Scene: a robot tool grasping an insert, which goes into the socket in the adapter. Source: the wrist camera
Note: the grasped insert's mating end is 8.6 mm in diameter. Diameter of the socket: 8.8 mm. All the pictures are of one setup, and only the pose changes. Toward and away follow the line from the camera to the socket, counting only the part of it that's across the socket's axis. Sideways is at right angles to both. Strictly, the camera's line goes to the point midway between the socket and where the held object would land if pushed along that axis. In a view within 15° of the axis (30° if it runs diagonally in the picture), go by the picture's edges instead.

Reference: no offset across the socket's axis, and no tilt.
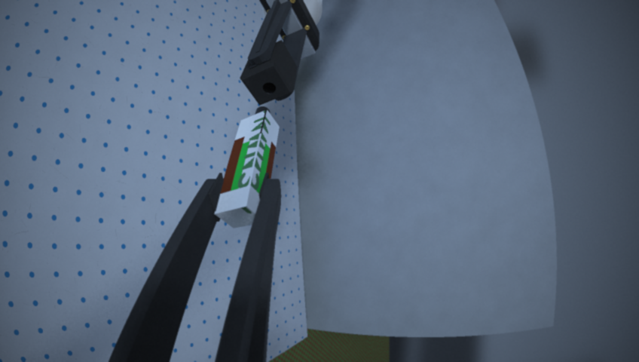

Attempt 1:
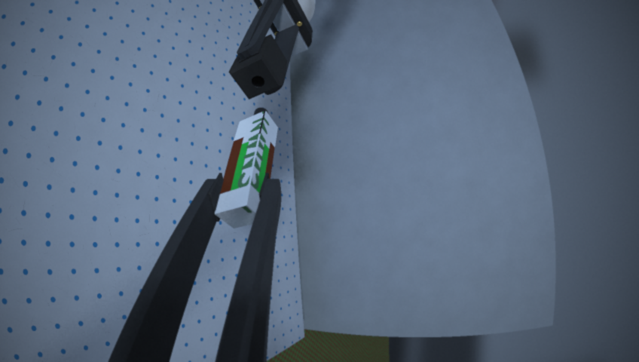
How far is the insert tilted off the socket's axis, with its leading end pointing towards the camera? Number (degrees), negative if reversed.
-0.8
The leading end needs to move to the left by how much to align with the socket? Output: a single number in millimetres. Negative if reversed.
7.7
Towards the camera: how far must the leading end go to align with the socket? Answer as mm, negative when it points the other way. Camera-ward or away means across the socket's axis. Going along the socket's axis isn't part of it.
3.2
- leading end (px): (261, 112)

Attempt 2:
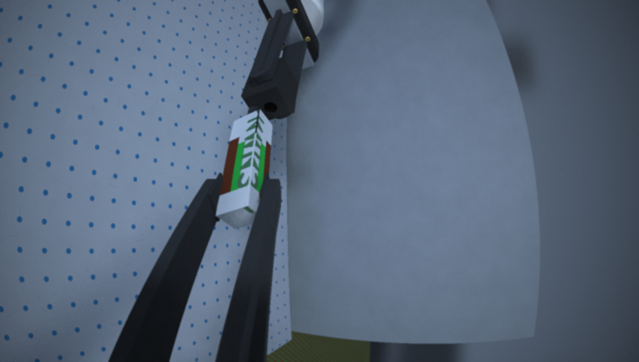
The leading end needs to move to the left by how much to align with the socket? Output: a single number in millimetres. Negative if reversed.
-8.8
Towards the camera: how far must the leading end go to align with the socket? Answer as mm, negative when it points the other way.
-6.5
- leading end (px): (255, 111)

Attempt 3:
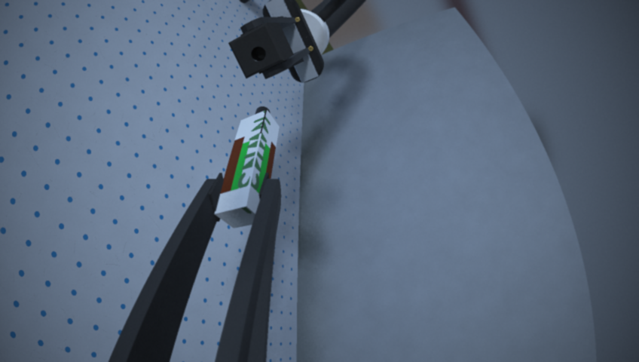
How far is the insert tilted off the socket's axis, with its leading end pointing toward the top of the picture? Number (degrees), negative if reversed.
20.8
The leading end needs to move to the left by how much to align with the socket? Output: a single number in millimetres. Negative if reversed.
3.2
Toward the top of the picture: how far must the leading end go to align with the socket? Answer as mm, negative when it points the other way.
33.9
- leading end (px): (263, 111)

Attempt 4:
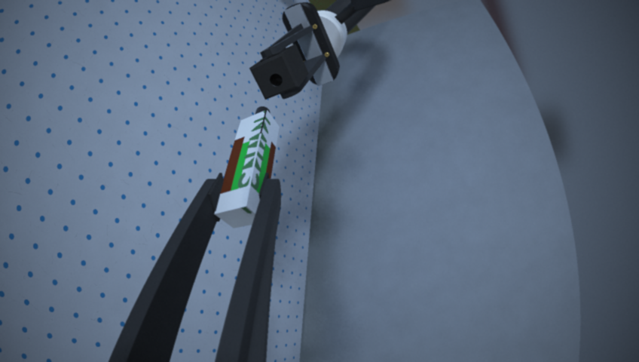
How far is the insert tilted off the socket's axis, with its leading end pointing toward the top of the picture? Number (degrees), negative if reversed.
15.2
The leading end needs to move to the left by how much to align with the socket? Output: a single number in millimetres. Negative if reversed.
0.2
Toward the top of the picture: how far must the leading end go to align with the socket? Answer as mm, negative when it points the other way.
10.6
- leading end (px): (263, 111)

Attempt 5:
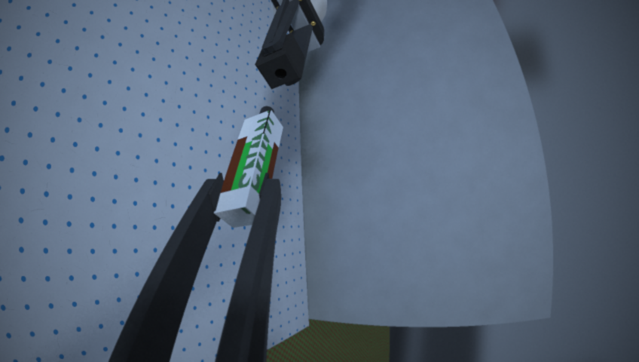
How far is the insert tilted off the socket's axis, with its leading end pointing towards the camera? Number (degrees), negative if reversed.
0.6
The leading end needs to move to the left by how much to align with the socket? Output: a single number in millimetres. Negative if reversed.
-2.2
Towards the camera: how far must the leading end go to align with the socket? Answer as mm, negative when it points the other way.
-5.8
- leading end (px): (267, 111)
